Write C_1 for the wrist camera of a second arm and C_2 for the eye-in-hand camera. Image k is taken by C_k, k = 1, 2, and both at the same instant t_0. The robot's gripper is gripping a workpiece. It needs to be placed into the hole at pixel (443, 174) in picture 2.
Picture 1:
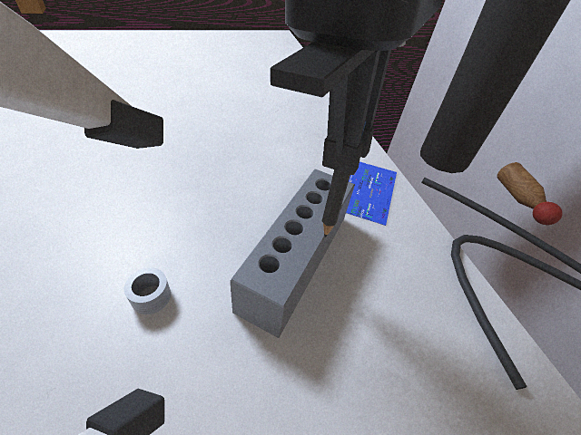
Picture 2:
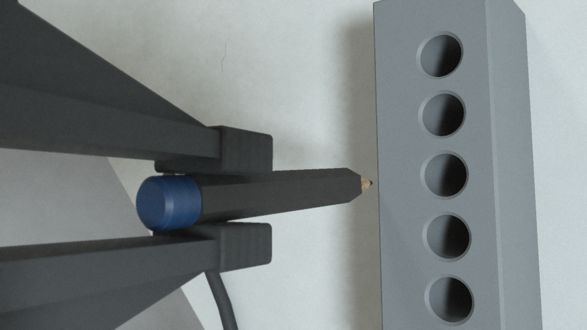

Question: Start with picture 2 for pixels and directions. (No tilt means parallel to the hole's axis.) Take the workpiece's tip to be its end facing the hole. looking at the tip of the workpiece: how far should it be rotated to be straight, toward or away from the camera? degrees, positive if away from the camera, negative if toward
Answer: -2°
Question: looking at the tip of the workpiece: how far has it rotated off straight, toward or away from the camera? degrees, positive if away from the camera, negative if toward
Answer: +2°
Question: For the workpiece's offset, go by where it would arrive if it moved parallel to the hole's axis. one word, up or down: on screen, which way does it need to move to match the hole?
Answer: up
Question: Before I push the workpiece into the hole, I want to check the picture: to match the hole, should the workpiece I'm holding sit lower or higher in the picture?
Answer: higher
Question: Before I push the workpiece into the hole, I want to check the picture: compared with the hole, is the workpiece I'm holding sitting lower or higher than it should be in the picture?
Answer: lower
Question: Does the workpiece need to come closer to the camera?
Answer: Yes.
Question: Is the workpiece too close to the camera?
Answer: No.
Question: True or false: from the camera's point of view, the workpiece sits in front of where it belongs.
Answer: False
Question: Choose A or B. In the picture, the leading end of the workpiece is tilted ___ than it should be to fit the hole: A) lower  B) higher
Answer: B
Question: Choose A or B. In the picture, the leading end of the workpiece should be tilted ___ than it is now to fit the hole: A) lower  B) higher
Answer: A
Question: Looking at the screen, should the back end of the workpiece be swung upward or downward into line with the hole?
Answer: upward
